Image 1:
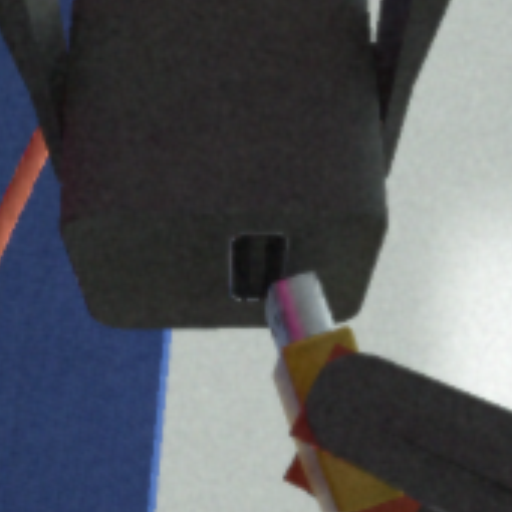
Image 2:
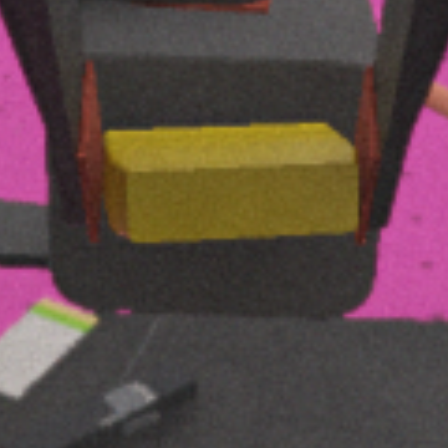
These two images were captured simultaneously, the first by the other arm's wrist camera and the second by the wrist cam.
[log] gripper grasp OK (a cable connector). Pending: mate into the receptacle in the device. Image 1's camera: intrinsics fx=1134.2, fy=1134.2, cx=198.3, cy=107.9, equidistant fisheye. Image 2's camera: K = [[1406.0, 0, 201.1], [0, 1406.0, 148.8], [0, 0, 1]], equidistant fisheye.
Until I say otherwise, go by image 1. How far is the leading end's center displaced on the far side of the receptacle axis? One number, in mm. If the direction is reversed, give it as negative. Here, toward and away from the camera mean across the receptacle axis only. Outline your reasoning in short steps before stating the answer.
Image 1: leading end at (287, 292), receptacle at (257, 268)
Image 2: leading end at (207, 149), receptacle at (187, 165)
Let g be the gap along the axis, d the offset away from image 1's camera, and s the offset to the right in image 1
s ≈ 3.6 mm
In image 1 it looks 3.1 mm out along the axis: 0.94 g + 0.35 d = 3.1
In image 2 it looks 2.3 mm across the axis (right is positive): 1.0 d - 0.08 s = 2.3
Solving: g = 2.3 mm, d = 2.6 mm
So: +2.6
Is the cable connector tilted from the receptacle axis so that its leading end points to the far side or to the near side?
near side
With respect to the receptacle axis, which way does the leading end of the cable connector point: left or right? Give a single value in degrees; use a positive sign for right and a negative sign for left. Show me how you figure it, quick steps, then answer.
Leading end at (287, 292)
20 mm back along its center line: (339, 444)
If it were straight, that would be at (293, 449)
The difference has a component of 46.7 px right
At about 8.28 px/mm, that's 46.7 / 8.28 = 5.6 mm
Its rear end leans asin(5.6 / 20) = 16° that way, so its leading end points left
So: -16
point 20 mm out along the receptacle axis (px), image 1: (261, 426)
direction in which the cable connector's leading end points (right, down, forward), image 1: [-0.30, -0.90, 0.33]
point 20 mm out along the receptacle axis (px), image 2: (181, 251)
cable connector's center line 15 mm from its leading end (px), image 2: (225, 175)
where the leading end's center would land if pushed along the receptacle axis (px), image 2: (207, 140)
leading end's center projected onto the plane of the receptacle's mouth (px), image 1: (287, 274)
